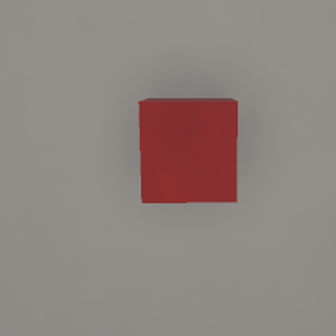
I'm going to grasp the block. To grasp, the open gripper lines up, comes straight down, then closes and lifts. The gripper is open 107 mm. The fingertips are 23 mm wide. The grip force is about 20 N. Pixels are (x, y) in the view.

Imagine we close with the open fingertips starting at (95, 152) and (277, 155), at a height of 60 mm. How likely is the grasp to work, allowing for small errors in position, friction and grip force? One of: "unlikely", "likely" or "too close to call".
too close to call
